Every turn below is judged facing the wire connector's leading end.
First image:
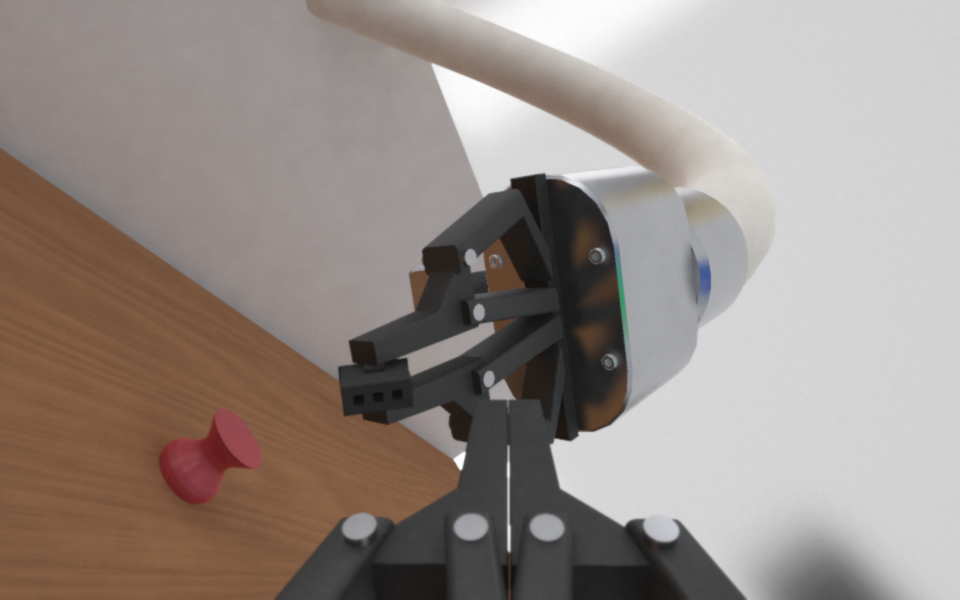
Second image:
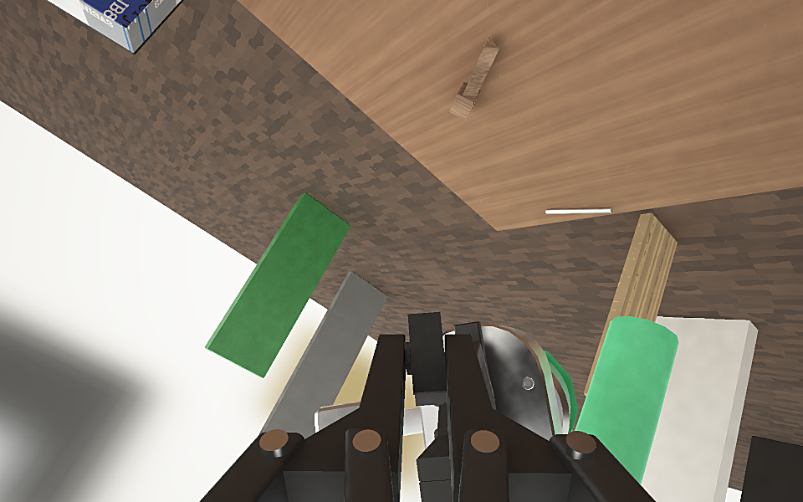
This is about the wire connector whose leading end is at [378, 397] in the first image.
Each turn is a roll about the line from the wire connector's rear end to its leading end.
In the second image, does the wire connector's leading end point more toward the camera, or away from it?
Away

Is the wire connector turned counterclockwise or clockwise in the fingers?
Clockwise

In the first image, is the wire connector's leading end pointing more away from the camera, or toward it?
Toward
